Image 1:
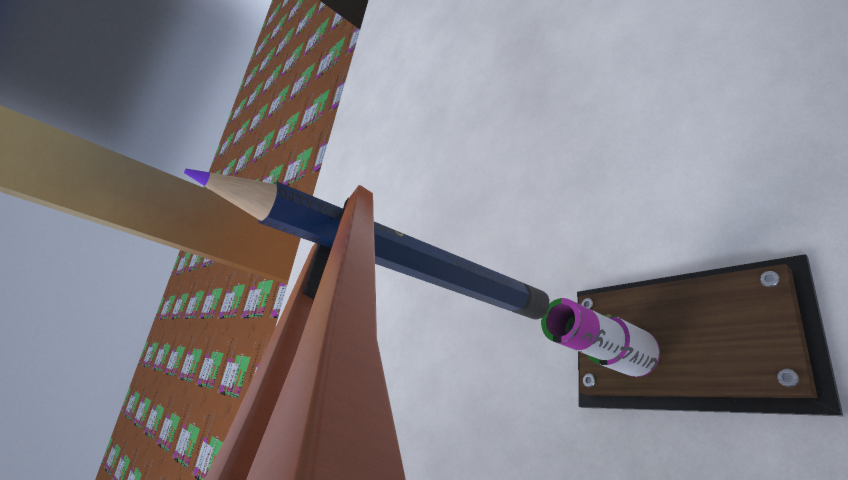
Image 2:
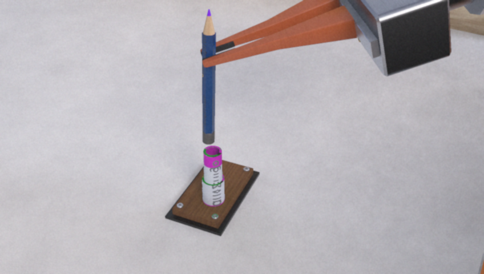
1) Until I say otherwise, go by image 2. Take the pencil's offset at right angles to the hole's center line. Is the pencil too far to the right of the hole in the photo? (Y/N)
N
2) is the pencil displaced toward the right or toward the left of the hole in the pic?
toward the left
